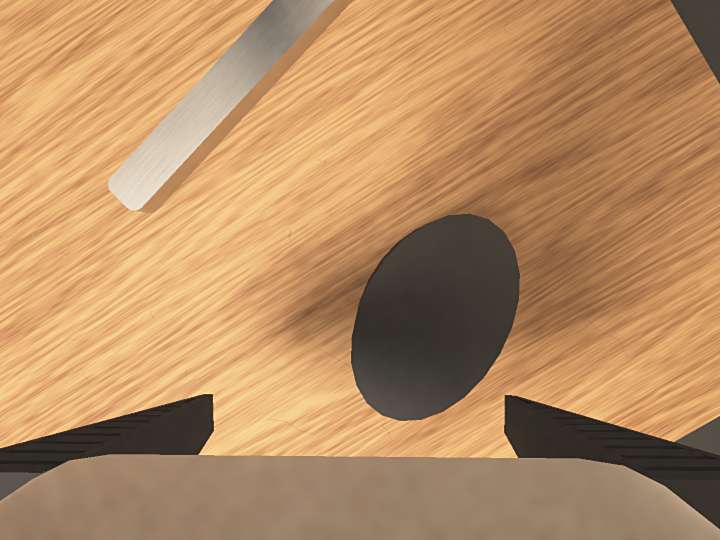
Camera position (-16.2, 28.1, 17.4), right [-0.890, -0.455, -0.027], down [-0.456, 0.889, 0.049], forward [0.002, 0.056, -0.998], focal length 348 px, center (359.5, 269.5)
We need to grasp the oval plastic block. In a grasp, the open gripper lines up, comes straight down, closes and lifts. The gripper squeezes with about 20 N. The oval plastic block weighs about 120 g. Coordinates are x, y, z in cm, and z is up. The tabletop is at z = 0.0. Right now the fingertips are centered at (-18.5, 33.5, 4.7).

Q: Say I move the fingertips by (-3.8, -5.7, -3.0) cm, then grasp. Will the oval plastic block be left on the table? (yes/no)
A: yes

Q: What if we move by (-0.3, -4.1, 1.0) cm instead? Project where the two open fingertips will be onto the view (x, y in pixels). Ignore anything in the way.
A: (260, 326) and (583, 326)

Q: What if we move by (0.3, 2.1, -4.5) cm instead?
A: (230, 406) and (444, 407)
